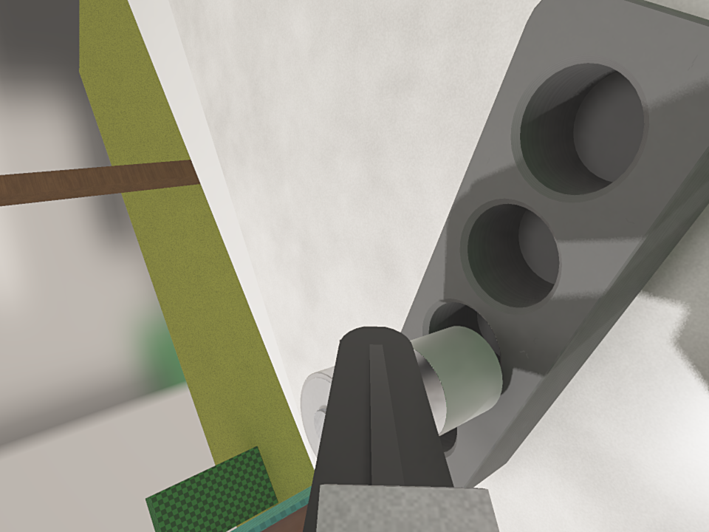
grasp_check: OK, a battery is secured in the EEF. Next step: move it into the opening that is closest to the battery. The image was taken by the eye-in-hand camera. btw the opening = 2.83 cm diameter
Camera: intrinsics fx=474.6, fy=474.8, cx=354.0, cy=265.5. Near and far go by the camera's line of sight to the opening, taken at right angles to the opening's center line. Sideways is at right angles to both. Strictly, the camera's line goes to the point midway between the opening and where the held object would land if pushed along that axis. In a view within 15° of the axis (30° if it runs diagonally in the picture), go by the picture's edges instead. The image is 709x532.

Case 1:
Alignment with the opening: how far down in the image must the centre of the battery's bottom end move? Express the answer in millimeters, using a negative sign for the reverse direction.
-6.4
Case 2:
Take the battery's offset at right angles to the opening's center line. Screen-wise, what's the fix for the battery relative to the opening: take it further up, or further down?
Take it further up on the screen.
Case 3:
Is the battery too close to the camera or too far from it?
Too close
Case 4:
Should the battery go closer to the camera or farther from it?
Farther
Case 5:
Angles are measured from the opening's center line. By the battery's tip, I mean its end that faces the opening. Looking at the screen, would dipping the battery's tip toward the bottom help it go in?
No
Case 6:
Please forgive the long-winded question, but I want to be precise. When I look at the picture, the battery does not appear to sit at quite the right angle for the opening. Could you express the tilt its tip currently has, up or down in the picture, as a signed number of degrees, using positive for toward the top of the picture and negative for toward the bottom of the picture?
-3°
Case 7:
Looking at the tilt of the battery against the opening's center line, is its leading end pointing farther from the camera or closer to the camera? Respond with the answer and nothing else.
farther
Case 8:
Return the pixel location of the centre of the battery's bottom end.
[465, 368]
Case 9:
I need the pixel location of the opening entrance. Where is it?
[458, 347]
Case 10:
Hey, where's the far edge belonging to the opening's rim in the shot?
[432, 361]
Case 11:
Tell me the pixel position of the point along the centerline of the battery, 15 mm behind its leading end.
[431, 383]
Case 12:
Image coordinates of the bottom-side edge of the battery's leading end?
[486, 410]
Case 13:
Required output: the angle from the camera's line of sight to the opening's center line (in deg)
47°
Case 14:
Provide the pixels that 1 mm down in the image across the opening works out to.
3.3
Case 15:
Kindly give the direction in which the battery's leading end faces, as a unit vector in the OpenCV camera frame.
[0.78, -0.14, 0.60]
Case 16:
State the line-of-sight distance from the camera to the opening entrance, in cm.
15.3 cm
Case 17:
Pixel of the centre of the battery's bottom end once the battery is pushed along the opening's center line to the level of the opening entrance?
[473, 364]
